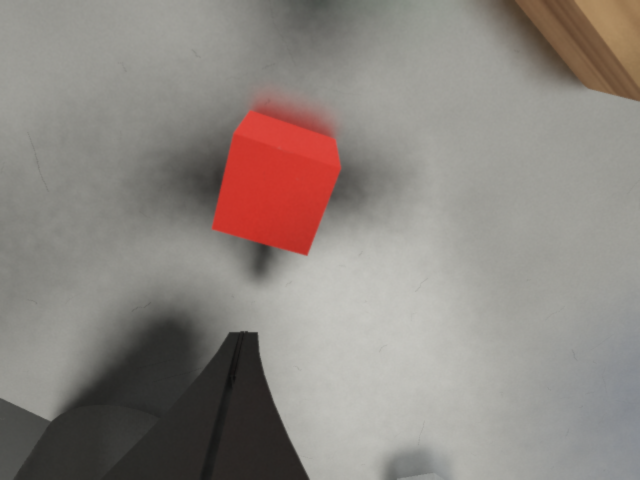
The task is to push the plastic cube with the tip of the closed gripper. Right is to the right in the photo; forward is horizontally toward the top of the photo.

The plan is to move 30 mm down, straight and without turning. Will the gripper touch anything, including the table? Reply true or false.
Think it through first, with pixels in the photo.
Path of the gripper's tip: [245, 337] to [256, 283]
Height above the table: 17 mm to -13 mm
After 18 mm, a finger hits the table at [253, 309].
Answer: true
